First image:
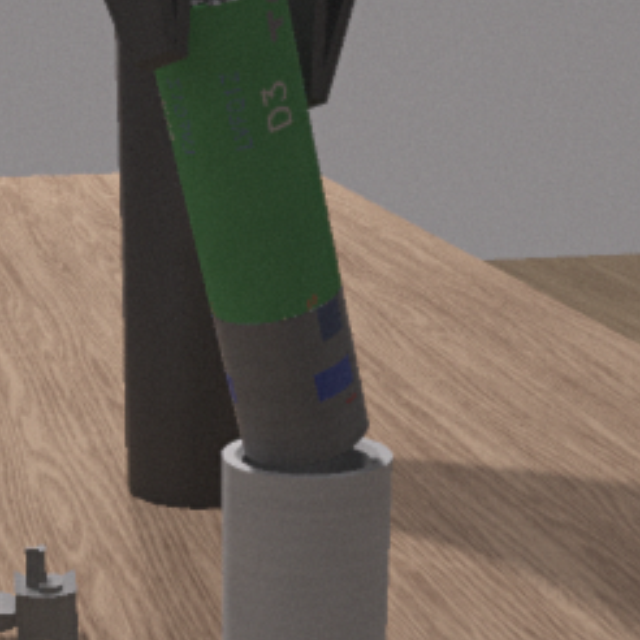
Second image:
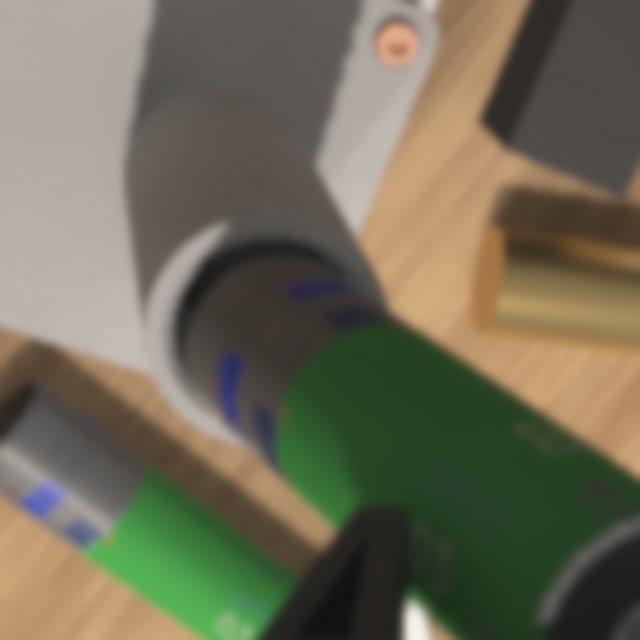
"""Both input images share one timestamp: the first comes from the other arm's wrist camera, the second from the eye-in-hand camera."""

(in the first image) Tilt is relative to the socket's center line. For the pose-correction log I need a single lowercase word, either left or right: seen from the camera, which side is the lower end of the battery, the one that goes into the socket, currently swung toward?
right
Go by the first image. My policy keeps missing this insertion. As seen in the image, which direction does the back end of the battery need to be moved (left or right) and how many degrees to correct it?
Right, 12 degrees
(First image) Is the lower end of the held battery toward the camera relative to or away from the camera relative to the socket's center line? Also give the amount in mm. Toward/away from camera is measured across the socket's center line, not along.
0 mm
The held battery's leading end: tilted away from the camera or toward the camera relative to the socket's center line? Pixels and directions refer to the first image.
away
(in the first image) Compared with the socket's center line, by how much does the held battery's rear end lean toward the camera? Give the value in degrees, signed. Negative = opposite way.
12
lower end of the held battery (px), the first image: [306, 436]
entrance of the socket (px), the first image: [307, 453]
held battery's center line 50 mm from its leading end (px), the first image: [234, 99]
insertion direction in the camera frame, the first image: [0.01, 0.94, 0.34]
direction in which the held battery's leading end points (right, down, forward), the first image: [0.22, 0.84, 0.50]
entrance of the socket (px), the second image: [269, 333]
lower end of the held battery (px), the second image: [272, 343]
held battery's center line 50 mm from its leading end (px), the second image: [532, 548]
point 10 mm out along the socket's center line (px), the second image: [281, 367]
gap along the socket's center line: 3 mm
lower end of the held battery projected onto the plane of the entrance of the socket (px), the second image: [269, 334]
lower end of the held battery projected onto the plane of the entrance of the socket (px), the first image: [306, 453]
